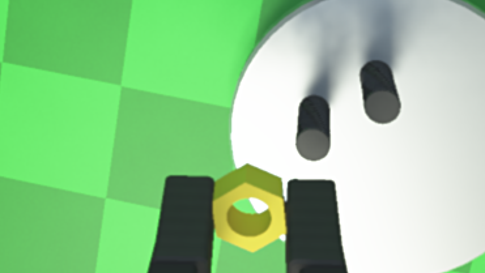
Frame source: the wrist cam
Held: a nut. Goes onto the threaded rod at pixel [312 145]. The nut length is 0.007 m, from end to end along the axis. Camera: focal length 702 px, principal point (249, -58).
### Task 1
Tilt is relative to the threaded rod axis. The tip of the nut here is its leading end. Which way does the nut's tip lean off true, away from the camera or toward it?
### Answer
Toward
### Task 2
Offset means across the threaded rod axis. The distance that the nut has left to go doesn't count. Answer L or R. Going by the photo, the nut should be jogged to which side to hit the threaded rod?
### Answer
R
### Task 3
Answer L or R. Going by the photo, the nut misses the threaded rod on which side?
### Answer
L
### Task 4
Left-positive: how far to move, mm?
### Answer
-11.2 mm
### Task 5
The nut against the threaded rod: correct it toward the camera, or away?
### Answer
toward the camera
